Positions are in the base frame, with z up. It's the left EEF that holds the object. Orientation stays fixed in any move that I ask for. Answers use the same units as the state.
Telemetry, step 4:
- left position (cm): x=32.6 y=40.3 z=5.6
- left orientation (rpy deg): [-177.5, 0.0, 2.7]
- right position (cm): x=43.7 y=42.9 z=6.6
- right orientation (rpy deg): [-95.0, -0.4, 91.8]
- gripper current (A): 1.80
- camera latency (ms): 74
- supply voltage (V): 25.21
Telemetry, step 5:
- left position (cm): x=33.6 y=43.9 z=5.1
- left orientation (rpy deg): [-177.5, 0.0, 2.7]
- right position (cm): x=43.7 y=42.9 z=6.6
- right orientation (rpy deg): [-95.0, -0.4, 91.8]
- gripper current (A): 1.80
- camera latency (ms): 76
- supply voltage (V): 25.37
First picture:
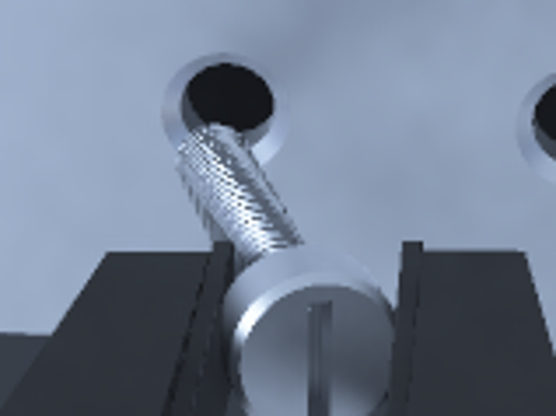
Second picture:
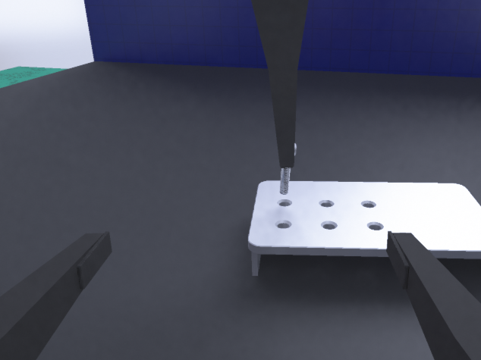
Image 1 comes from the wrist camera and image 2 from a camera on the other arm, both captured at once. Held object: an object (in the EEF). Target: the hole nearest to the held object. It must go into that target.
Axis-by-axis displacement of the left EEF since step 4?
x=1.0 y=3.6 z=-0.5
